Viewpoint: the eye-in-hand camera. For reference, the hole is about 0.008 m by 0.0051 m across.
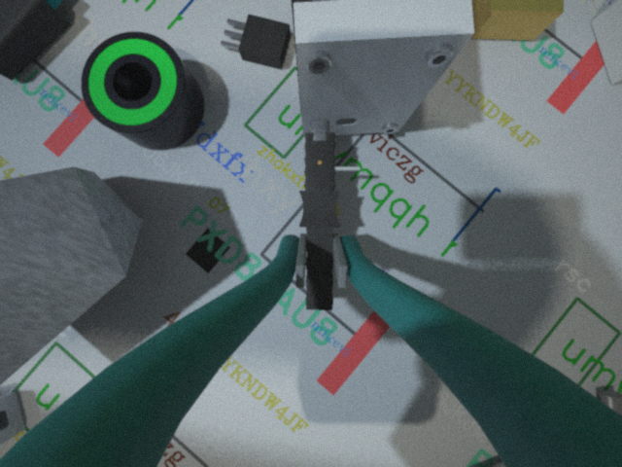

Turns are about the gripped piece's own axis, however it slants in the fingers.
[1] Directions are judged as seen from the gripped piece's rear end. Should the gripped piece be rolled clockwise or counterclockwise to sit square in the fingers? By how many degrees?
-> Clockwise, 1.5 degrees
